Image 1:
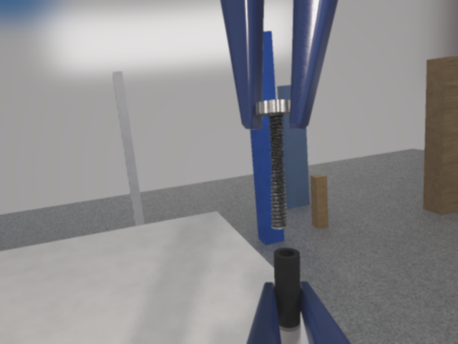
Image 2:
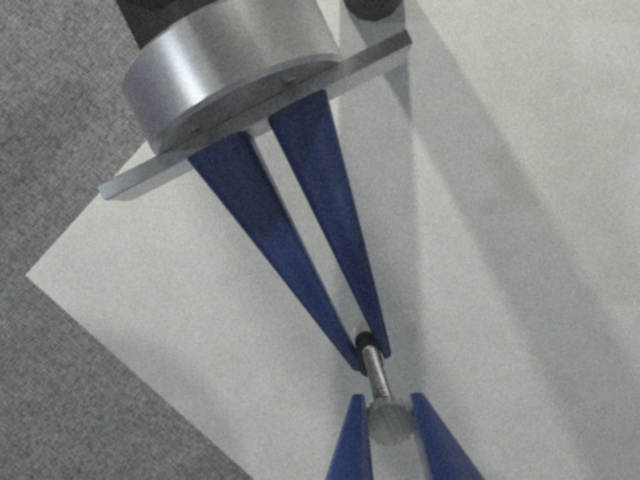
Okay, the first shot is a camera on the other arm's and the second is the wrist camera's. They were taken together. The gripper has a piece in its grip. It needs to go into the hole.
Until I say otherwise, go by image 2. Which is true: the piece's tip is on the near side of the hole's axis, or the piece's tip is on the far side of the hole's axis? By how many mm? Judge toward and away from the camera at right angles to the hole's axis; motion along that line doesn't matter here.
Near side, 8.6 mm
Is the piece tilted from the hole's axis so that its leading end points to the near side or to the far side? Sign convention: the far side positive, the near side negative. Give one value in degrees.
-9
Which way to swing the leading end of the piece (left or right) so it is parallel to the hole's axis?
Right
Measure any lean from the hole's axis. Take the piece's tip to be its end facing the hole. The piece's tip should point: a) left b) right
b
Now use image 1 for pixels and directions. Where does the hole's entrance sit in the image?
[286, 253]
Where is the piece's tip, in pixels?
[279, 227]
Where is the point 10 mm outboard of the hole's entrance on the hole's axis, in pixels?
[286, 224]
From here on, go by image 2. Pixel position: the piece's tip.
[370, 352]
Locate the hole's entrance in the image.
[370, 365]
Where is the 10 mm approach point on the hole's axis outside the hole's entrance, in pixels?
[372, 376]
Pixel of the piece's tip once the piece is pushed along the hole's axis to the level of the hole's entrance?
[367, 340]
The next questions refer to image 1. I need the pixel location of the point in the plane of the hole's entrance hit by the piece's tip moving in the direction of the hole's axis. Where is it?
[280, 264]
